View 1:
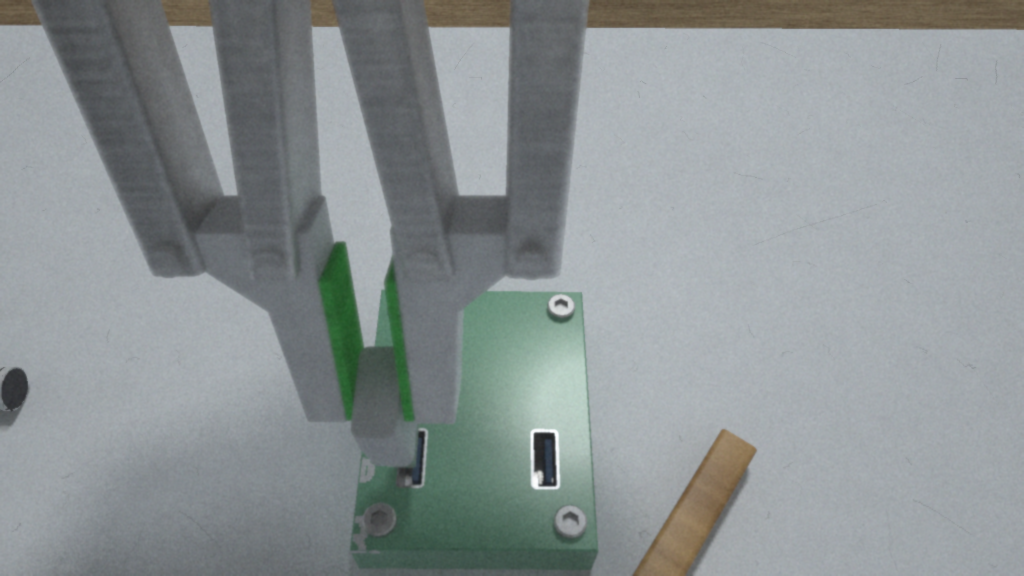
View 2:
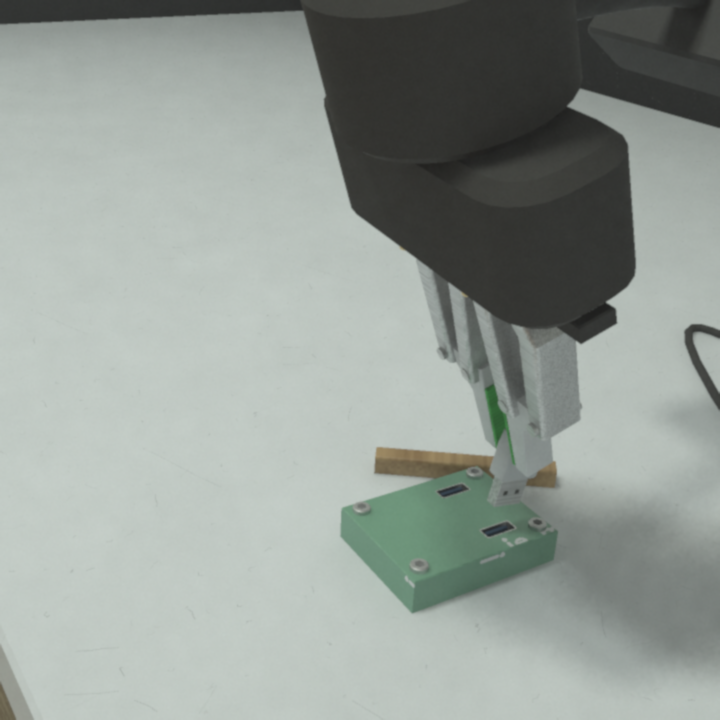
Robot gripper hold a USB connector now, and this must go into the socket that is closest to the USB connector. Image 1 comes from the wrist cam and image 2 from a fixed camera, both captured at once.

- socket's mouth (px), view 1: (412, 457)
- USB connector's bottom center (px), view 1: (406, 437)
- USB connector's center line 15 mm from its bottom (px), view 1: (393, 416)
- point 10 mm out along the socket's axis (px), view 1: (408, 437)
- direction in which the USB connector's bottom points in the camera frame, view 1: [0.04, 0.43, 0.90]
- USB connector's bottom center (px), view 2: (503, 502)
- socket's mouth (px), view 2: (498, 529)
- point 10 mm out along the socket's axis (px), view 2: (500, 506)
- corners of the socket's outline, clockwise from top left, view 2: (480, 530), (507, 521), (515, 528), (488, 537)
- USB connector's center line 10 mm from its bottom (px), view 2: (510, 478)
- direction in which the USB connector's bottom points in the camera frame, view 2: [-0.21, 0.89, 0.41]
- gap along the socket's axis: 0.0117 m
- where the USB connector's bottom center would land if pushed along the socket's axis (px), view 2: (499, 528)
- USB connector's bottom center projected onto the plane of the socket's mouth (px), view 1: (411, 460)
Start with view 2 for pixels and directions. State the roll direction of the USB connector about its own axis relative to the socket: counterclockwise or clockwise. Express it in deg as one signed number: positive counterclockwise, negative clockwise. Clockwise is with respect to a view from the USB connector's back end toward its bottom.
-1.5
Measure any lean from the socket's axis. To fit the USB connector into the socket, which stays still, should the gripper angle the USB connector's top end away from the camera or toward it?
Angle the top end 3.7 degrees toward the camera.
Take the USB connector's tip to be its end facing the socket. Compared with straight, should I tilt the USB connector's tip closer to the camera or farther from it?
Farther from the camera.
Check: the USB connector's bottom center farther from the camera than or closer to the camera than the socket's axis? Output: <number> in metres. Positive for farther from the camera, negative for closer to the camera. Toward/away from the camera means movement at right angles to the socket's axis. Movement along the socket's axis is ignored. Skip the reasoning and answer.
0.0005
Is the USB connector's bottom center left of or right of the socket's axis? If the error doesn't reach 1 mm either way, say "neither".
neither
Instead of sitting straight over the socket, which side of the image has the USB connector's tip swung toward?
Left
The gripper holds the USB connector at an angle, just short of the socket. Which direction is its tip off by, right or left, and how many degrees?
Left, 9.6 degrees
